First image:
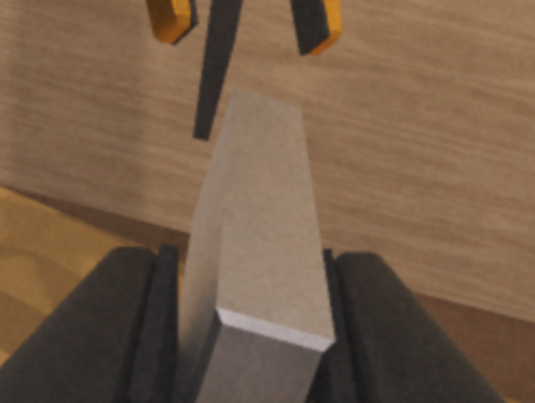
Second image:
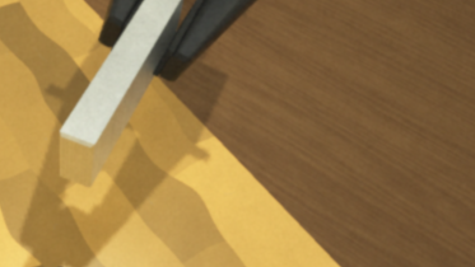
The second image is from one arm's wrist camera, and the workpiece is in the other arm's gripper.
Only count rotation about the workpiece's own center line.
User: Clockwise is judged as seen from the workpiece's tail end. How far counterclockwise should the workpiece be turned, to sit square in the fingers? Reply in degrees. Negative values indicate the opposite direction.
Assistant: +16
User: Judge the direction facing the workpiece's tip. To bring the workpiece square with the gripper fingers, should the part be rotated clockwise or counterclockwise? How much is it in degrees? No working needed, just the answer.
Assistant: Clockwise, 16 degrees
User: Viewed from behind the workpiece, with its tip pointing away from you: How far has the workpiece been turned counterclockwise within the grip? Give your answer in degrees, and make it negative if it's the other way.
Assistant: -16
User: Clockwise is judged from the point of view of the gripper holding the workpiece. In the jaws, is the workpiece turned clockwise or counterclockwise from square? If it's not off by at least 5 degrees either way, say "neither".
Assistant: Clockwise
